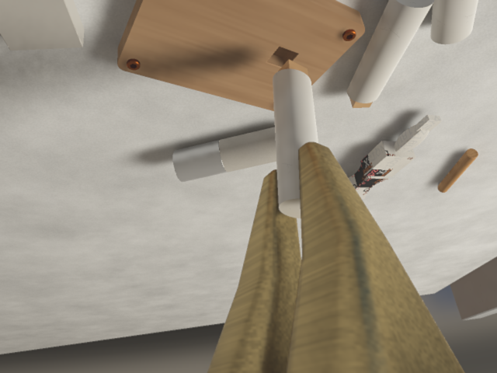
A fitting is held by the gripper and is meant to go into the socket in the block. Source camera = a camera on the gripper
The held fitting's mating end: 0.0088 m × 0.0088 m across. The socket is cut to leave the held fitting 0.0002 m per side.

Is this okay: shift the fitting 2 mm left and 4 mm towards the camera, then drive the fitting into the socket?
No. That move goes the wrong way. Tilt the fitting's rear end 5° right and 6° away from the camera, pivoting on its tip. Move the fitting 2 mm left and 4 mm away from the camera. Then push it straight in.
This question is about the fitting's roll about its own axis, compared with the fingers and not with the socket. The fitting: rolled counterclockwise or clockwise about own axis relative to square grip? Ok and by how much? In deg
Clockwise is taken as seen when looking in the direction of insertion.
0°
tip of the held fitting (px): (291,70)
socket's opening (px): (282,58)
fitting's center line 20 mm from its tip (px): (294,110)
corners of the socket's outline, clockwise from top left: (279,46), (298,53), (284,68), (266,62)
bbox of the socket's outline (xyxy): [266, 46, 298, 68]
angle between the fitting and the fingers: 0°
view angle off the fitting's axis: 44°
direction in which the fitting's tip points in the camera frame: [-0.01, -0.86, 0.52]
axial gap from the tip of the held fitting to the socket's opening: 11 mm
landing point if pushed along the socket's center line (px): (286,50)
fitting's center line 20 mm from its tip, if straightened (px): (300,113)
